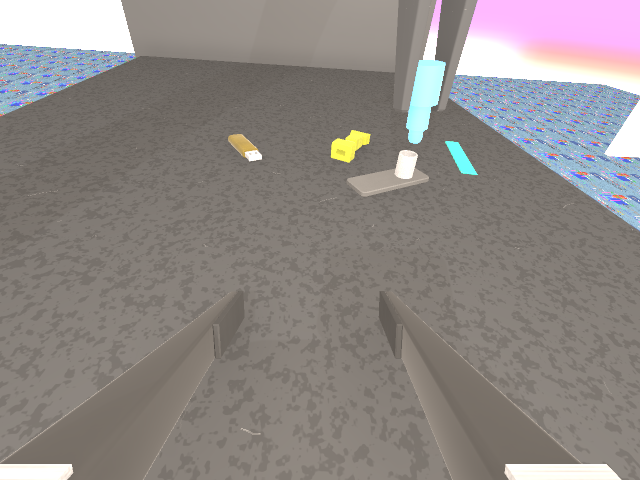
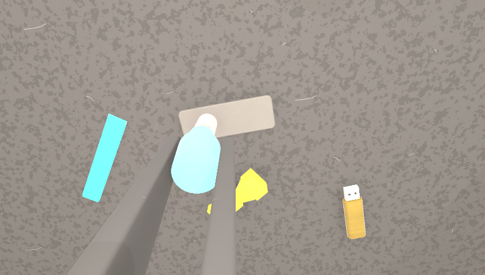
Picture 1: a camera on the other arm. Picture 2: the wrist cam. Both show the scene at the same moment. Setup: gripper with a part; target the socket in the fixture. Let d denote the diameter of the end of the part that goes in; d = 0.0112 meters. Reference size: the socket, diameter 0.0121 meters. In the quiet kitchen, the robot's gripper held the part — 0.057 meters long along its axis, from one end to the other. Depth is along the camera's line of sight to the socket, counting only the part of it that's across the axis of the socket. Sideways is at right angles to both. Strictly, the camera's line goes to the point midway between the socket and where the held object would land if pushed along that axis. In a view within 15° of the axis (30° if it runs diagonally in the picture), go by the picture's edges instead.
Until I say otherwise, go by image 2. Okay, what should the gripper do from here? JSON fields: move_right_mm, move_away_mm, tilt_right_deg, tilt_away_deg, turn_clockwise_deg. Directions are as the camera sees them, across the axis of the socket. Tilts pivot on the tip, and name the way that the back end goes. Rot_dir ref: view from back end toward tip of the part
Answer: {"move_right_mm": 1.4, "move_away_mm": 3.6, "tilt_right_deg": -5, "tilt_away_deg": 0, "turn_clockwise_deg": 0}
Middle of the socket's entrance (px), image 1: (408, 153)
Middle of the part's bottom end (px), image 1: (414, 141)
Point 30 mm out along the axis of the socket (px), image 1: (417, 117)
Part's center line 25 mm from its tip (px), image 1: (419, 109)
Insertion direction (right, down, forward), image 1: [-0.07, 0.78, 0.62]
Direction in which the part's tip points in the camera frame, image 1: [0.02, 0.78, 0.62]
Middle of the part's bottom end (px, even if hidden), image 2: (201, 131)
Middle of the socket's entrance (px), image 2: (204, 131)
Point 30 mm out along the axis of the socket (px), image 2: (198, 146)
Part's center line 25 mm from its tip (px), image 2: (200, 146)
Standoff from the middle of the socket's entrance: 12.1 mm
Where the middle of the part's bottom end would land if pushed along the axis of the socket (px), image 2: (204, 126)
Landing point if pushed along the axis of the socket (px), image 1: (410, 155)
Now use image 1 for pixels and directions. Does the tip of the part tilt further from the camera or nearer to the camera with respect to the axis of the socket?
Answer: Further
